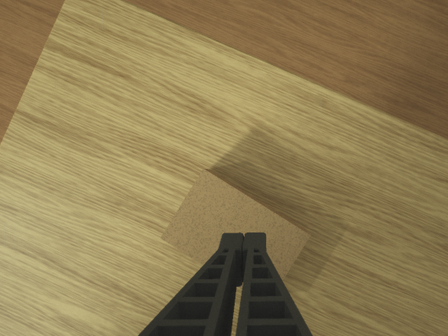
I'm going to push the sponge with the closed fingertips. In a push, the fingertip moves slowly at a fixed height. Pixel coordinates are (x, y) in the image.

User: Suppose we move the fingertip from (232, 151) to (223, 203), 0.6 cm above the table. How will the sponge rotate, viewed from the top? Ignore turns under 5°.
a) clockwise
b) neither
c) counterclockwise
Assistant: c
